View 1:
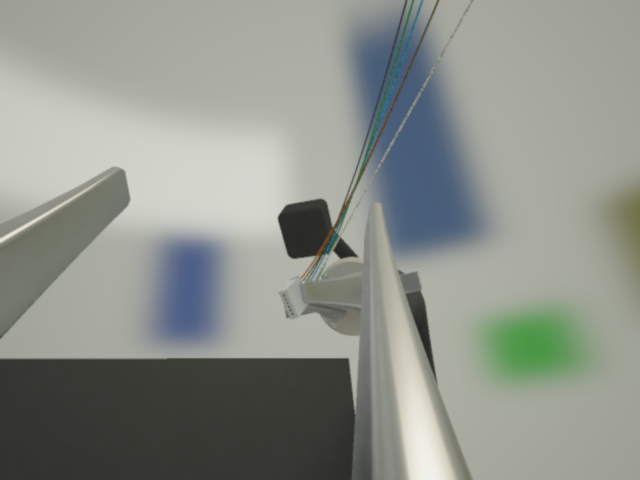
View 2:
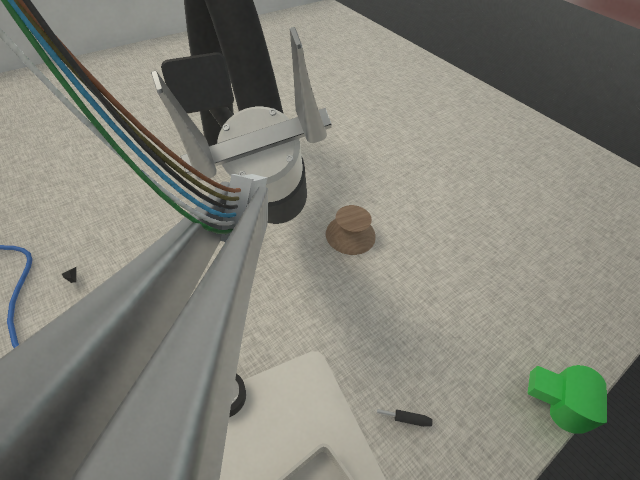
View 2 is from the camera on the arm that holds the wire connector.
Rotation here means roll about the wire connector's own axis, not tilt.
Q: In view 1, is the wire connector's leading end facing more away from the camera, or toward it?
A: Toward

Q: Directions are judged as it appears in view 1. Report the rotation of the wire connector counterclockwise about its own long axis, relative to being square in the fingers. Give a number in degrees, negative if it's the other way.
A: 6

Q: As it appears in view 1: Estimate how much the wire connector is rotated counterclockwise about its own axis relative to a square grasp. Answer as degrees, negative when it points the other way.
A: 6
